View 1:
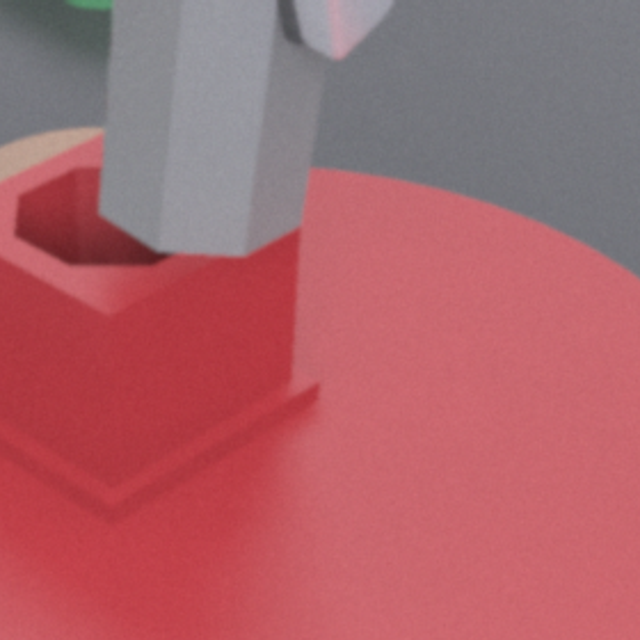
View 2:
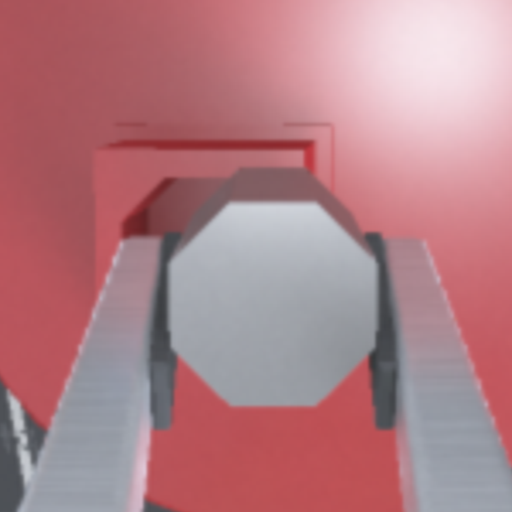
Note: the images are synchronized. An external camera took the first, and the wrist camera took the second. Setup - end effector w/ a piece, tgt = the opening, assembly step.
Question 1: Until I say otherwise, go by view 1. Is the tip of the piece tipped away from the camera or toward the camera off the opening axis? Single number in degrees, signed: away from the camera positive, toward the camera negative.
4
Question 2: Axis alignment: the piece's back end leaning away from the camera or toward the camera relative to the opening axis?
toward
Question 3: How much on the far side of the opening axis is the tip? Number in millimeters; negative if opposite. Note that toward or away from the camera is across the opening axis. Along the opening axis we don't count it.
-5
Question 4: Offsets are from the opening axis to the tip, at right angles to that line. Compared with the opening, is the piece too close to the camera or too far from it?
Too close
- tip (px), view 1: [199, 196]
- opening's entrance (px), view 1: [113, 214]
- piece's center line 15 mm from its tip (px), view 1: [215, 51]
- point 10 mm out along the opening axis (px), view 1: [112, 120]
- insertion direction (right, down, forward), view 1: [0.04, 0.77, 0.63]
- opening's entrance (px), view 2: [198, 254]
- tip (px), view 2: [273, 245]
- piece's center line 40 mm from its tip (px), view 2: [273, 298]
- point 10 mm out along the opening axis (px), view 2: [185, 266]
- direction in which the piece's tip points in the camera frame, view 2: [0.00, -0.01, 1.00]
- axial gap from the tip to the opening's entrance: 5 mm
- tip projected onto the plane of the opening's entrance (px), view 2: [277, 240]
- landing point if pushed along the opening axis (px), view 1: [198, 242]
